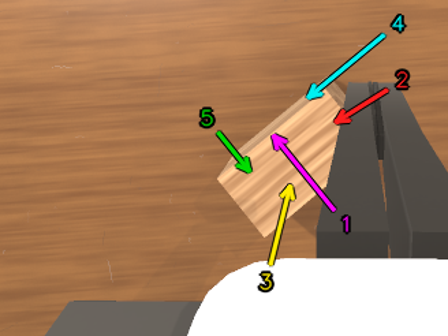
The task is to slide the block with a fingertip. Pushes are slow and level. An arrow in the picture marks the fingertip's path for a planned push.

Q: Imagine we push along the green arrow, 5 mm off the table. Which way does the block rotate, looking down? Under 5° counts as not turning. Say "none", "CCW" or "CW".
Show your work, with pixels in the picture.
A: The push goes from (218, 133) to (248, 170).
In the picture, it goes mostly down.
The center of mass is at (299, 150). Projected to the push's height, it's at (301, 141).
The push's line passes left of the center of mass.
Pushing down, left of the center of mass, turns it counterclockwise.
Answer: CCW
